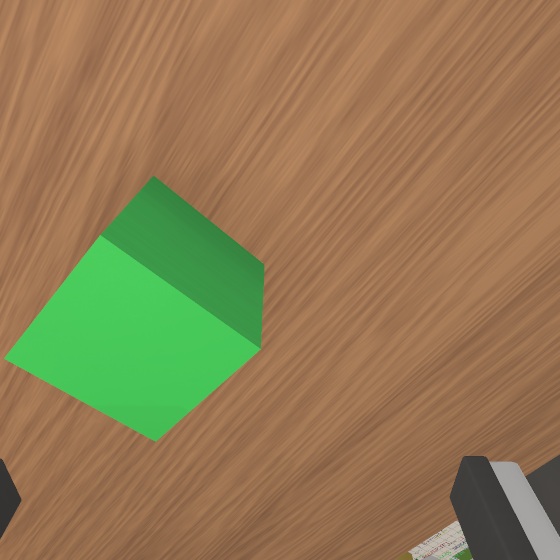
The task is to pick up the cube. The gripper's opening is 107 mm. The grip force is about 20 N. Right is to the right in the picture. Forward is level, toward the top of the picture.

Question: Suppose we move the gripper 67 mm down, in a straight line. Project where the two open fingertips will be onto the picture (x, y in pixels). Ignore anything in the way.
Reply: [108, 320] and [389, 319]

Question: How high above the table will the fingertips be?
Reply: 43 mm

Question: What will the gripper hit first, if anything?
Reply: The cube
